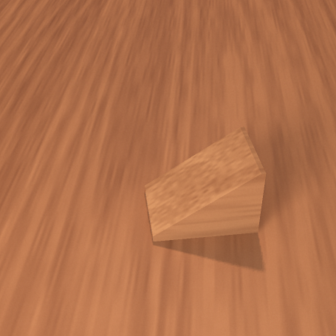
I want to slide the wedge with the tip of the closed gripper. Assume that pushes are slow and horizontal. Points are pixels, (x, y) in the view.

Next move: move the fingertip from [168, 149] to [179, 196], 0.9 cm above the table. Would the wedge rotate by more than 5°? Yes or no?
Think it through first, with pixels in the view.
In the view, it goes mostly down.
The center of mass is at [213, 190].
The push's line passes left of the center of mass.
Pushing down, left of the center of mass, turns it counterclockwise.
Answer: Yes
